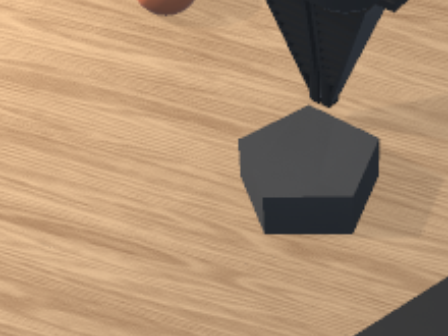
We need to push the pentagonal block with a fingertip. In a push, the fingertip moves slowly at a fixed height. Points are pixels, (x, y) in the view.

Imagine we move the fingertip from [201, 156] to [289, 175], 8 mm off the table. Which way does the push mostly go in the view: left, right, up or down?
right

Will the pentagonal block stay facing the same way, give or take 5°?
Yes.
